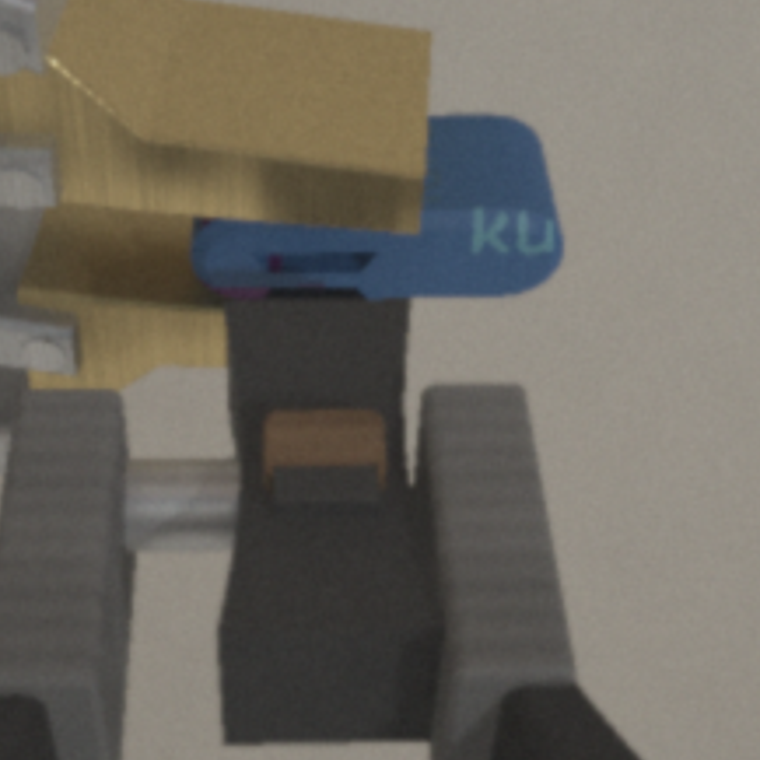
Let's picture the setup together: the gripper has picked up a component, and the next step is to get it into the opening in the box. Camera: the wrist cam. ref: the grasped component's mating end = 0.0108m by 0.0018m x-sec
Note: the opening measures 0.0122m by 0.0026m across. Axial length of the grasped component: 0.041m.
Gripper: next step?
It's lined up and straight, so guide it straight in.
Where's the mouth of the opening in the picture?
(314, 263)
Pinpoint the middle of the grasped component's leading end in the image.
(313, 292)
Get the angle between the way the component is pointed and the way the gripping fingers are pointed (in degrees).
0
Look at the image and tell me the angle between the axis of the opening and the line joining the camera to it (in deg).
44
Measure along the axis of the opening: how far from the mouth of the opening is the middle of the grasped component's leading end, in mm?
3.8 mm
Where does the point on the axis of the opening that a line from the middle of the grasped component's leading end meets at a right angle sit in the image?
(315, 291)
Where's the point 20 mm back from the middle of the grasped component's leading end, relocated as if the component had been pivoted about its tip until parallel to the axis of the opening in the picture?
(320, 459)
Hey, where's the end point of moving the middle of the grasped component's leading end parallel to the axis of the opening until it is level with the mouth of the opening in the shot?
(312, 263)
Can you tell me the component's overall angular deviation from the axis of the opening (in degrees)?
0
